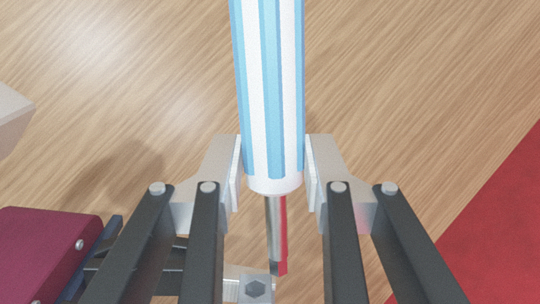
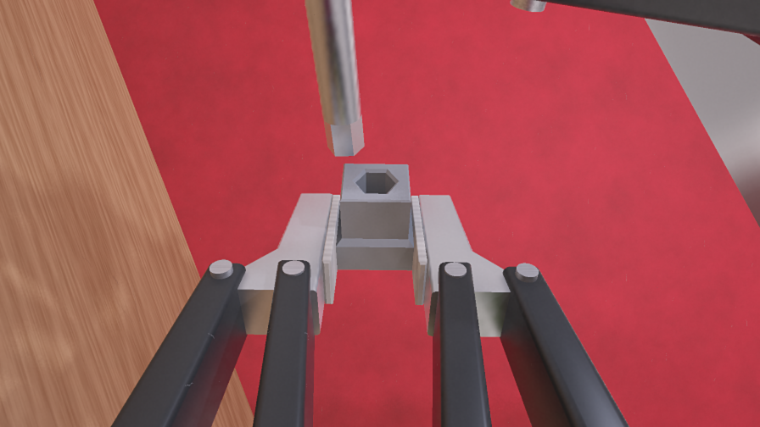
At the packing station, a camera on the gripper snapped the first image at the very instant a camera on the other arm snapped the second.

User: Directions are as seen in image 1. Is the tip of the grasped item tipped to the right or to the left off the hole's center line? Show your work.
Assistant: Tip at x=278, y=270
50 mm back along its center line: x=274, y=176
If it were straight, that would be at x=279, y=180
The difference has a component of 5.0 px to the left
At about 2.48 px/mm, that's 5.0 / 2.48 = 2.0 mm
Its back end leans asin(2.0 / 50) = 2° that way, so its tip points to the right
Answer: right
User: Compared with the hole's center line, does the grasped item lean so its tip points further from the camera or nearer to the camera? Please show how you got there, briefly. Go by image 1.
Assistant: If it were straight, the grasped item would be seen about 42° from end-on
It's seen about 46° from end-on
Its back end leans 46 - 42 = 4° further from the camera, so its tip points nearer to the camera
Answer: nearer
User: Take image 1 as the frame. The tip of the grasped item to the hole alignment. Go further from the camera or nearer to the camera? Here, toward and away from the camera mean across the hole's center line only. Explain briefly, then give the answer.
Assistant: Image 1: tip at x=278, y=270, hole at x=255, y=287
Image 2: tip at x=346, y=148, hole at x=375, y=180
Let g be the gap along the axis, d the offset away from image 1's camera, and s the offset to the right in image 1
s ≈ 11.1 mm
In image 1 it looks 6.7 mm out along the axis: 0.64 g + 0.77 d - 0.04 s = 6.7
In image 2 it looks -7.8 mm across the axis (right is positive): -1.0 d - 0.01 s = -7.8
Solving: g = 1.9 mm, d = 7.7 mm
Answer: nearer
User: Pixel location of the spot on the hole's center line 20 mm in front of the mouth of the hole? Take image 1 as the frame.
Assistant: x=253, y=255
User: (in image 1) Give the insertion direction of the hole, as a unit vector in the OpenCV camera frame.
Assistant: [0.01, 0.89, 0.46]
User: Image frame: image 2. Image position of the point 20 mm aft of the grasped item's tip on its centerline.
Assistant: x=337, y=76
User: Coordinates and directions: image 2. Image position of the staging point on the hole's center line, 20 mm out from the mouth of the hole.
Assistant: x=376, y=107
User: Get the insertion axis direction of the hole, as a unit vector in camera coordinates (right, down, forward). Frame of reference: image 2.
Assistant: [-0.02, 0.75, 0.66]
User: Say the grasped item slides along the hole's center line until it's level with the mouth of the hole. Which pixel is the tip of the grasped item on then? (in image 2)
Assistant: x=346, y=155
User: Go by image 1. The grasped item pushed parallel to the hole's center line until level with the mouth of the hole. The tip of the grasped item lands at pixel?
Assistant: x=278, y=274
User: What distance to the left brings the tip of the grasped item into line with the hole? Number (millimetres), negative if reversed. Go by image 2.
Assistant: -7.3
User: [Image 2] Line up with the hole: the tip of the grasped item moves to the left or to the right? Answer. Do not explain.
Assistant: right
